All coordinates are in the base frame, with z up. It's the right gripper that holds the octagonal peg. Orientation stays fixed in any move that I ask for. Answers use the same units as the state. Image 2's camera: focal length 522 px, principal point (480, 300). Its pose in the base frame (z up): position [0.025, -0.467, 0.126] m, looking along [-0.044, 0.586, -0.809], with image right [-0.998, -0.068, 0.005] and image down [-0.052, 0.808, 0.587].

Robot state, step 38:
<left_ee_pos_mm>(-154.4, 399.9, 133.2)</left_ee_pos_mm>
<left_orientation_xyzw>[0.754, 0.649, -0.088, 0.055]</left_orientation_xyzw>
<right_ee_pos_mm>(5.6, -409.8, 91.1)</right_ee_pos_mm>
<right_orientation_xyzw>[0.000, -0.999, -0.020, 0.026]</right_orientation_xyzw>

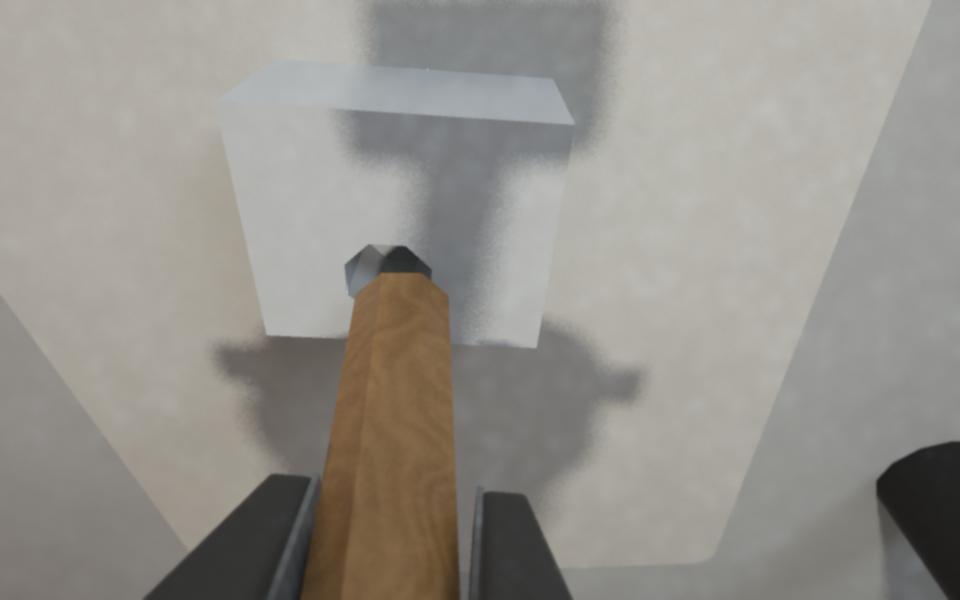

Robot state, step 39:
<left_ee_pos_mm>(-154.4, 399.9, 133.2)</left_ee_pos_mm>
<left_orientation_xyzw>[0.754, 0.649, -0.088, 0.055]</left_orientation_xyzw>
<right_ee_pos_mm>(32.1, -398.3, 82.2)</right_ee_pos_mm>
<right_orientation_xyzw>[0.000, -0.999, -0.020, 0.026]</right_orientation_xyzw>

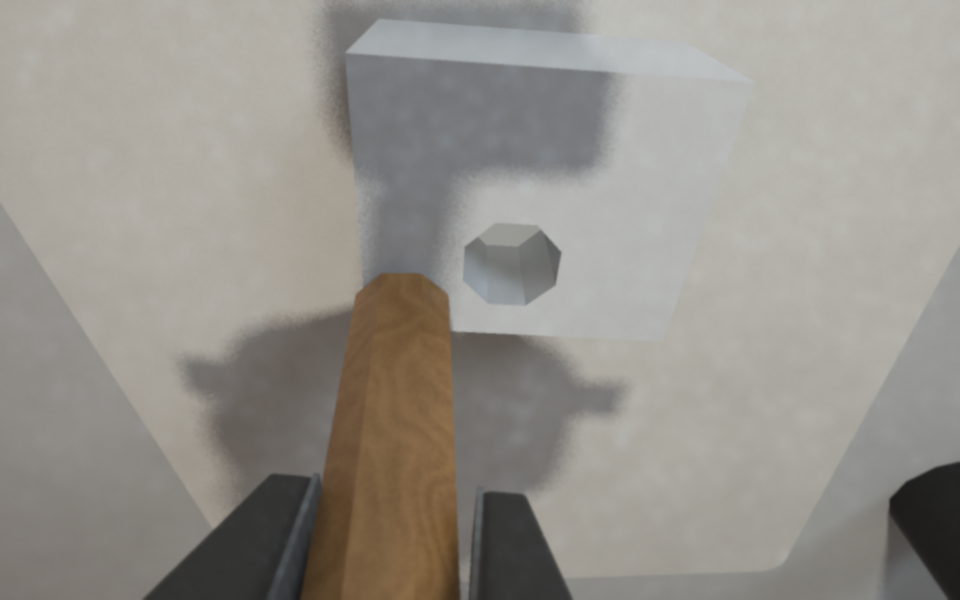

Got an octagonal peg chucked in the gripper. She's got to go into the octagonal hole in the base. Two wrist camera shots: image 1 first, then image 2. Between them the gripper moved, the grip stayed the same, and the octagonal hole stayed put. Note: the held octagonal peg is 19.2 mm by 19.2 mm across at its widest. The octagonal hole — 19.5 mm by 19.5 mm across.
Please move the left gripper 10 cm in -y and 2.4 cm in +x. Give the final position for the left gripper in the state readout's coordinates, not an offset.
(-130.4, 299.9, 133.2)
